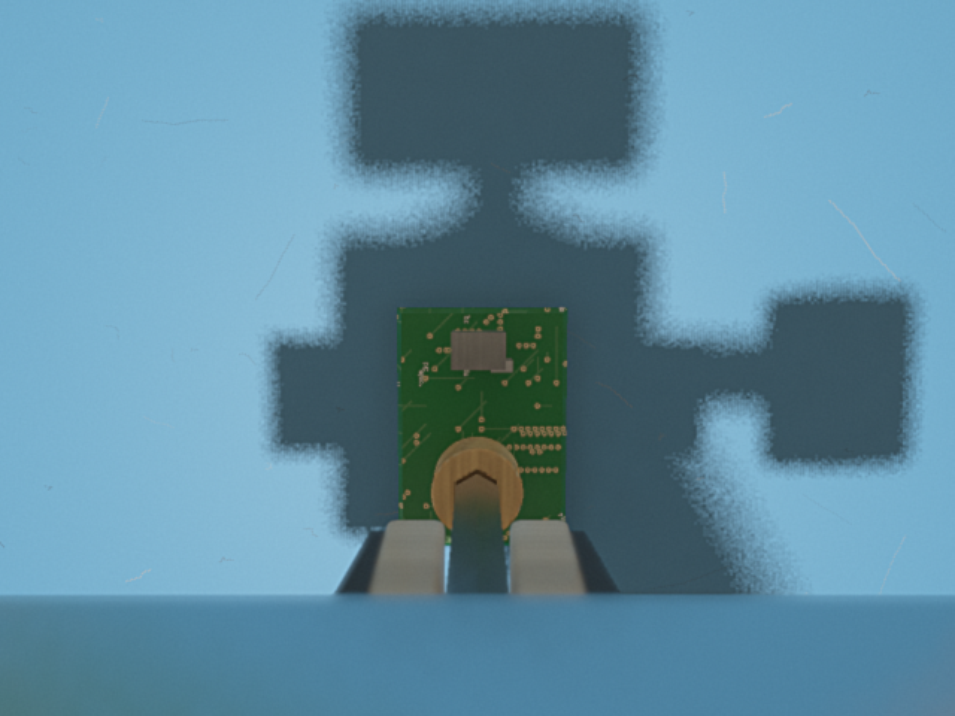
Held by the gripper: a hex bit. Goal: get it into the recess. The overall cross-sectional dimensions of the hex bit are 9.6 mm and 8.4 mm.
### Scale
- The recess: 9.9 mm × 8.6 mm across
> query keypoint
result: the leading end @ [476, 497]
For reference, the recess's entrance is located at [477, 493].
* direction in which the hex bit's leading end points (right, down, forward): [0.00, -0.10, 0.99]
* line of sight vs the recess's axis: 14°
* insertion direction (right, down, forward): [0.00, -0.10, 1.00]
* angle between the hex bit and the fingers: 5°
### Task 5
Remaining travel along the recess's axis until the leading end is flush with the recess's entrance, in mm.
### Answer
Unclear from nearly end-on: probably 0 to 13 mm. A look from the side would help.
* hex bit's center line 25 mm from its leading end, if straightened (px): [476, 534]
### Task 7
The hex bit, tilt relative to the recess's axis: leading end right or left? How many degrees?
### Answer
0°
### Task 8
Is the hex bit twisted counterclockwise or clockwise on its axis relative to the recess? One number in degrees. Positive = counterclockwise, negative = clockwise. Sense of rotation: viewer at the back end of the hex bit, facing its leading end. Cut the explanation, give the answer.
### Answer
0
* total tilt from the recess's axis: 0°
